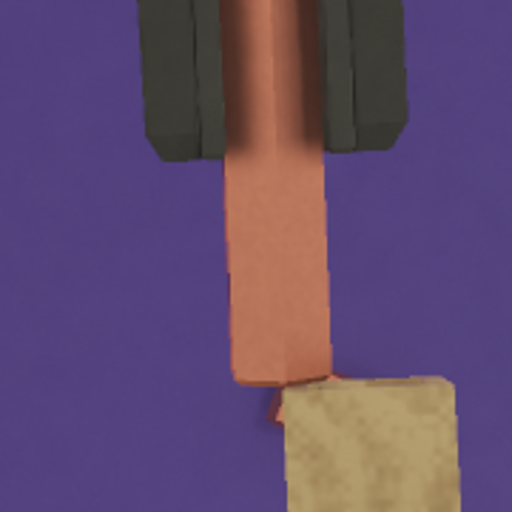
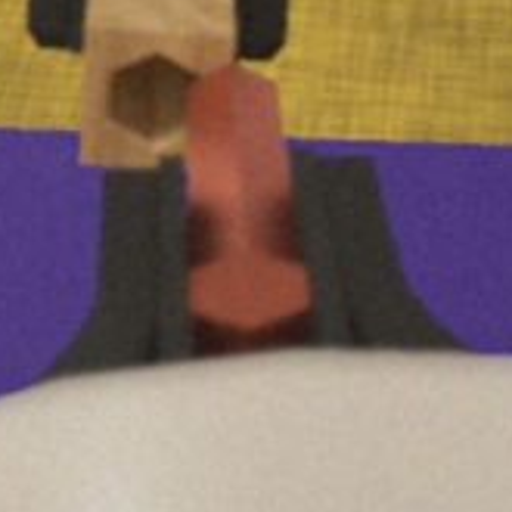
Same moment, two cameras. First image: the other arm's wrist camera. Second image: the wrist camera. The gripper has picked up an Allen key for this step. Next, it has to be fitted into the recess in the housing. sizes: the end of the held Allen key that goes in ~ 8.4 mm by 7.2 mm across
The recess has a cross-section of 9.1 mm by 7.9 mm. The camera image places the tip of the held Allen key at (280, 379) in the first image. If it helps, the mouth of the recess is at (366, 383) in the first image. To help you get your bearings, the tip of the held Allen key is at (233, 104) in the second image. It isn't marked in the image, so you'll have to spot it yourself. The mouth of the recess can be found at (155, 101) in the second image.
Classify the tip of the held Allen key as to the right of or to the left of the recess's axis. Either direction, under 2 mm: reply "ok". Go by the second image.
Right
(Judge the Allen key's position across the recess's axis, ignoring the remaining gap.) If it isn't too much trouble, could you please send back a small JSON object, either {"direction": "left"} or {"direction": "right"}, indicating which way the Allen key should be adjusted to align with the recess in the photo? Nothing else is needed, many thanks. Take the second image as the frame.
{"direction": "left"}
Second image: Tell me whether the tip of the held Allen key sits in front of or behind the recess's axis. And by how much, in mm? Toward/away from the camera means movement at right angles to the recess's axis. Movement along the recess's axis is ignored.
0.1 mm in front
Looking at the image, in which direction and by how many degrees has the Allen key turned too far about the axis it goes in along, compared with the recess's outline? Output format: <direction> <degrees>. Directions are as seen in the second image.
counterclockwise 7
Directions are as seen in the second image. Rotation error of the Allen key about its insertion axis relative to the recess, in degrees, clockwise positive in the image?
-7
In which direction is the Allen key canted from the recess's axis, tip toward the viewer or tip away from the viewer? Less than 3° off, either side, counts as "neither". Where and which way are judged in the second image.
Away
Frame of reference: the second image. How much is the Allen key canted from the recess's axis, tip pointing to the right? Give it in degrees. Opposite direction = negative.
0
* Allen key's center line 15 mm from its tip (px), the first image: (272, 180)
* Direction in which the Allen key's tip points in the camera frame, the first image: [0.04, 1.00, 0.06]
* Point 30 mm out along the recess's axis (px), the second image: (150, 363)
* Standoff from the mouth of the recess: 0.6 mm
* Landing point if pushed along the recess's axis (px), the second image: (232, 100)
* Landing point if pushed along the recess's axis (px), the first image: (281, 387)
